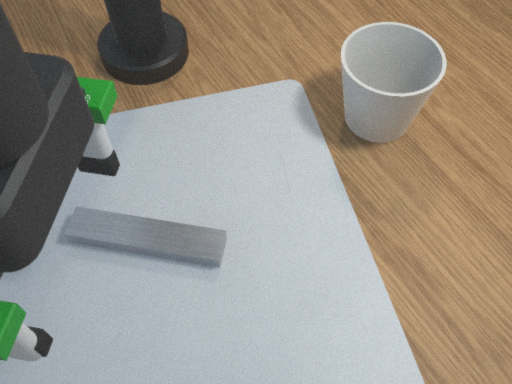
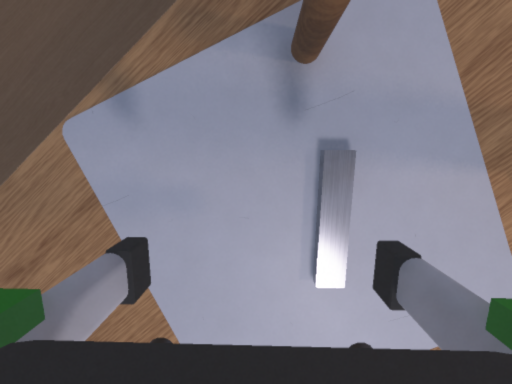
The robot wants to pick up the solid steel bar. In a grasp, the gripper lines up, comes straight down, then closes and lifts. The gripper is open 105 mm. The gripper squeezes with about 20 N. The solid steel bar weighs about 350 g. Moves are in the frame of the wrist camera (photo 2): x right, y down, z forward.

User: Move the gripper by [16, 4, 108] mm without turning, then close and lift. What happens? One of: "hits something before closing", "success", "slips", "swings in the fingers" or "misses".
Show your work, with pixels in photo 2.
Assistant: Open fingertips: [219, 230] and [331, 232]
Their height above the table: 6 mm
Way in: a finger hits the solid steel bar at [334, 247].
Answer: hits something before closing

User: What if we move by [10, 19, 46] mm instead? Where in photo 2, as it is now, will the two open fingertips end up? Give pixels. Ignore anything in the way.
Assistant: [195, 269] and [352, 271]

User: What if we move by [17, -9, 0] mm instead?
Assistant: [186, 242] and [411, 245]

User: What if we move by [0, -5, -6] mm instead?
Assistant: [144, 254] and [381, 258]

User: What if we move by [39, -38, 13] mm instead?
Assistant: [235, 182] and [436, 184]
